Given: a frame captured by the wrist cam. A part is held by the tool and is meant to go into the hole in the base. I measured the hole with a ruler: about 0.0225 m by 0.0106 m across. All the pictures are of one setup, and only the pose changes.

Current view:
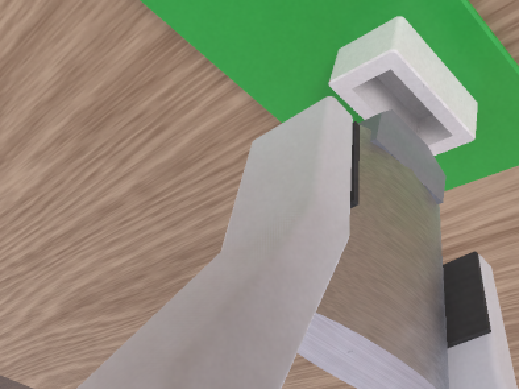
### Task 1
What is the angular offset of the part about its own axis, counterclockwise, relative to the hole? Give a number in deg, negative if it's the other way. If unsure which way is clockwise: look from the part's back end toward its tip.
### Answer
0.0

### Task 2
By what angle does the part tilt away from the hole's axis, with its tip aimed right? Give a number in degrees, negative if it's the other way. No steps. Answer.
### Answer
0.1

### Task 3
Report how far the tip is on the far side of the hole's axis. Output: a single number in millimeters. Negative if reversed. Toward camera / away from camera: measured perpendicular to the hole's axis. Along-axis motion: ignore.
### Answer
0.0

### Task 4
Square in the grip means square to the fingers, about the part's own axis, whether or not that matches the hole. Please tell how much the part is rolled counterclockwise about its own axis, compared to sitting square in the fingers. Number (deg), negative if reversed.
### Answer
3.4

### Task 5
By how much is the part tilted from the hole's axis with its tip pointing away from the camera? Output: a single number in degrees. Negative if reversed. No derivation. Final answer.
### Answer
0.0

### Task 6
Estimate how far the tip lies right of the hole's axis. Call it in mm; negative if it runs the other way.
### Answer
0.0
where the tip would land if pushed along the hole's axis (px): (403,112)
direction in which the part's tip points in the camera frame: [0.16, -0.77, 0.62]

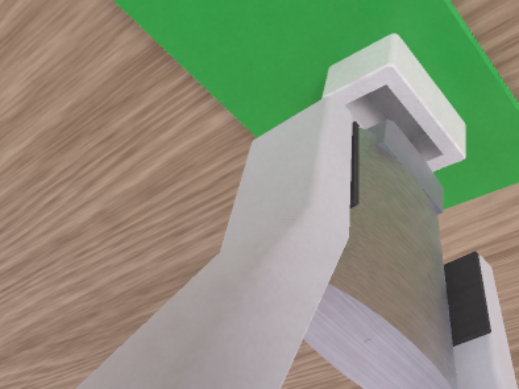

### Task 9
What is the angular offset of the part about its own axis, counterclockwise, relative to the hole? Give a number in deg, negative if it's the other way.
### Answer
0.3

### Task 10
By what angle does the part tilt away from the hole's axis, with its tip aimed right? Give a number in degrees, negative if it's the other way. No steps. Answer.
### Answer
0.8

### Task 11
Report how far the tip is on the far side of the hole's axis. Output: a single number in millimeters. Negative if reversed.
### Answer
2.4

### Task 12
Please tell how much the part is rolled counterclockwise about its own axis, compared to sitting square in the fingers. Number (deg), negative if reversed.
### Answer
-0.1

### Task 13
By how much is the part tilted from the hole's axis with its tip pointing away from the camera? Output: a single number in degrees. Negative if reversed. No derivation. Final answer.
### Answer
2.9

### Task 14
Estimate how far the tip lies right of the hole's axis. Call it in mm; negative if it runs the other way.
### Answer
1.1
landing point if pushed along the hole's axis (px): (399,139)
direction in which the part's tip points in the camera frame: [0.11, -0.68, 0.73]

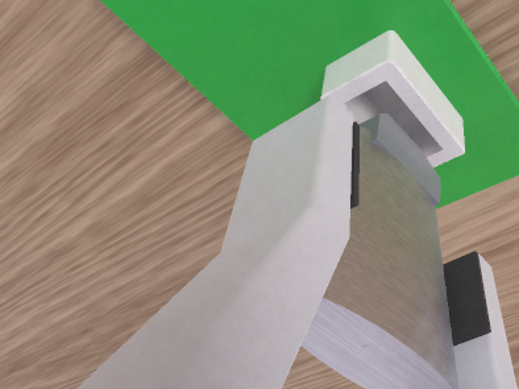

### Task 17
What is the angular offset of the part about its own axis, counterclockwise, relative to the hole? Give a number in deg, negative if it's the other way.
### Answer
1.5

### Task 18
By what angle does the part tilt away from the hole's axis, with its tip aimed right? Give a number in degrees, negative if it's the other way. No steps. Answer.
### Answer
2.6

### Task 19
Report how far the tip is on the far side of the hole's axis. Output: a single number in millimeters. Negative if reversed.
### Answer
0.3

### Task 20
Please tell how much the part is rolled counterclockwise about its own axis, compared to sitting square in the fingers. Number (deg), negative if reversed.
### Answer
1.5

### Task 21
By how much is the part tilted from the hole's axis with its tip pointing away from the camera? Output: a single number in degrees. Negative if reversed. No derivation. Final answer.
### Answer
-2.1

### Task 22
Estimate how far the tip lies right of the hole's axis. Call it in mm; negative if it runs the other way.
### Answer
-0.2
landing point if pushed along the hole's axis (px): (394,128)
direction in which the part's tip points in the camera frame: [0.09, -0.73, 0.68]

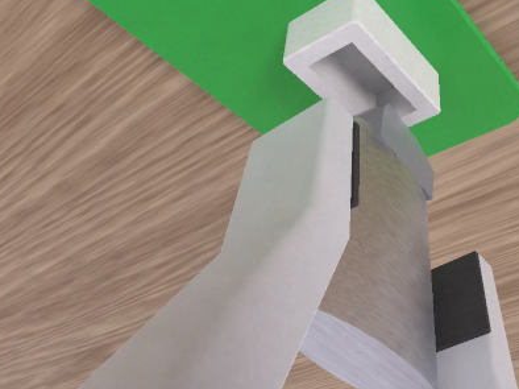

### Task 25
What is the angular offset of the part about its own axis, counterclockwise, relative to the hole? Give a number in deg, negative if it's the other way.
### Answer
-5.7

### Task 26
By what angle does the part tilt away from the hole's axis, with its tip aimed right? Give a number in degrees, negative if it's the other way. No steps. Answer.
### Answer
5.2

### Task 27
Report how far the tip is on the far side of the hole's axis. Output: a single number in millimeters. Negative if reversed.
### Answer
8.0

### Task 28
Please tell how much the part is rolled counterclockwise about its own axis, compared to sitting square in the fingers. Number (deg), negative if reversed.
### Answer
-6.1

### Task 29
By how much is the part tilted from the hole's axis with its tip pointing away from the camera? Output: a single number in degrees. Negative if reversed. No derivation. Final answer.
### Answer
0.0

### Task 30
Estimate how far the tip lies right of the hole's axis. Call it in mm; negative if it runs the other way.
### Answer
5.7
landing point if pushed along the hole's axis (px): (391,116)
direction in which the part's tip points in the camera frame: [0.11, -0.80, 0.60]

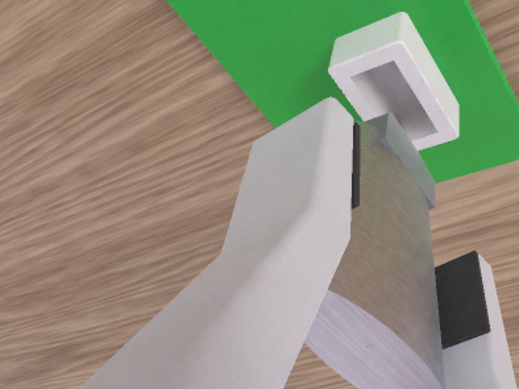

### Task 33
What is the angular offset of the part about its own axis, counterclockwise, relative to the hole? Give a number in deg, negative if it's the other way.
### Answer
0.0

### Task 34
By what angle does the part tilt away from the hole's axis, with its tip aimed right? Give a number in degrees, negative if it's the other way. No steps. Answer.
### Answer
0.0

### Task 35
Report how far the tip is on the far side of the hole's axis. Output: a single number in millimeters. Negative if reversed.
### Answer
-0.2

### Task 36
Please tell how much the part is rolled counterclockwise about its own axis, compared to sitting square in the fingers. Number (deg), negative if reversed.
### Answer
-6.7

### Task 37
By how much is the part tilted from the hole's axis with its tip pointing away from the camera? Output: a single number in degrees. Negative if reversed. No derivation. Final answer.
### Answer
0.0

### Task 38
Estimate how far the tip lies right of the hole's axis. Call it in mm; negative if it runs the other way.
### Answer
0.2
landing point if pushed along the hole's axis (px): (396,105)
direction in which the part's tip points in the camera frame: [0.09, -0.73, 0.68]

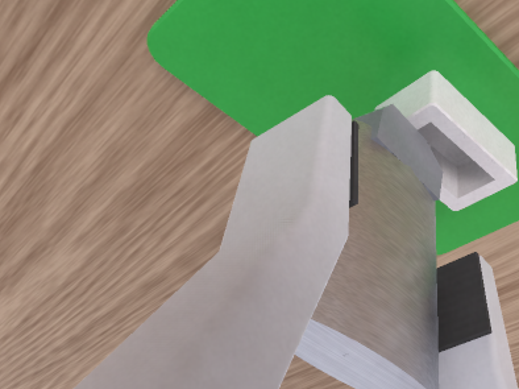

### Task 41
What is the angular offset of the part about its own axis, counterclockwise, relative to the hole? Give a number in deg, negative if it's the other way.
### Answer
-8.3

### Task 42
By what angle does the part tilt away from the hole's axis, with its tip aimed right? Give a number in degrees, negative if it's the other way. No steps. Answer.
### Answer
4.7

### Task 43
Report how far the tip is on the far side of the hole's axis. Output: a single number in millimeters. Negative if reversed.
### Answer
-11.1

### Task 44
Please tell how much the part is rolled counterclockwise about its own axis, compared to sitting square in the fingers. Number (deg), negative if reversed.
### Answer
-0.2

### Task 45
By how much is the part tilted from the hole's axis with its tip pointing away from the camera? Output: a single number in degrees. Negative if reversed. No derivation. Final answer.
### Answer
-7.2

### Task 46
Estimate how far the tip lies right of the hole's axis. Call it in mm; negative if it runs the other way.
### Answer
-10.3
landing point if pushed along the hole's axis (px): (398,123)
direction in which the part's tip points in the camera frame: [0.17, -0.80, 0.57]

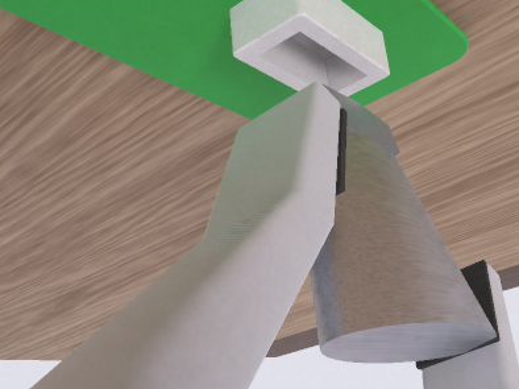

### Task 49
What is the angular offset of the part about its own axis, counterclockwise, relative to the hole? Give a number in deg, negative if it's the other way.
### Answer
1.8

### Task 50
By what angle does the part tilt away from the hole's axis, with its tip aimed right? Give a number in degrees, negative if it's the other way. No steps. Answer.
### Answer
-10.4

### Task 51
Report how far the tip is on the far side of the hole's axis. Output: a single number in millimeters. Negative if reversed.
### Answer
-1.0

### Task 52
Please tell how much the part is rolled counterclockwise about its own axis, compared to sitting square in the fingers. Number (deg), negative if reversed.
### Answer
7.1

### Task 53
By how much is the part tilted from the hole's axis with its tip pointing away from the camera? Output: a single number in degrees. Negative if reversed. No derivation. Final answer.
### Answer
5.8

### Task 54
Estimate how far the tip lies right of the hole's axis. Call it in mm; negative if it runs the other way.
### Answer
1.7
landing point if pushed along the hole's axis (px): (323,62)
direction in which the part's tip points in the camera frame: [-0.32, -0.82, 0.47]

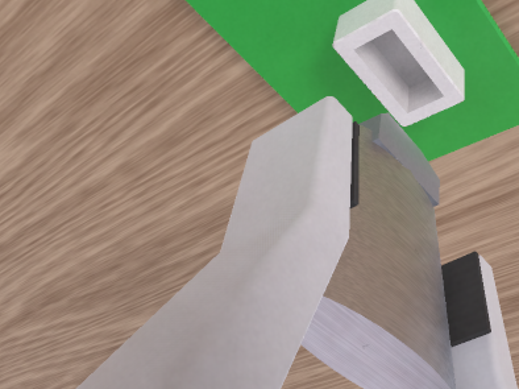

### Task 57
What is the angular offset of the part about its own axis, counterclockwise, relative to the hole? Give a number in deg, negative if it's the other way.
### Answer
0.0

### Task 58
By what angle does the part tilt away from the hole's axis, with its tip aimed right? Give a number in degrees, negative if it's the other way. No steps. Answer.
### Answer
0.0

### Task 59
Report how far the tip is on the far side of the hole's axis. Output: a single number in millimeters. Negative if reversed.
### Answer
0.0

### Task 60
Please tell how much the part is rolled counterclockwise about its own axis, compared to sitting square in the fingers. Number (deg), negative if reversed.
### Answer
0.0

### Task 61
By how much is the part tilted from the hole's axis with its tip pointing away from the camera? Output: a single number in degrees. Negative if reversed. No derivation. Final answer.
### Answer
0.0

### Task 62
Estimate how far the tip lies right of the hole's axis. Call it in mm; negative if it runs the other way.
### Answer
0.0
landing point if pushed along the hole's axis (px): (400,73)
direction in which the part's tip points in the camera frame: [0.09, -0.73, 0.68]
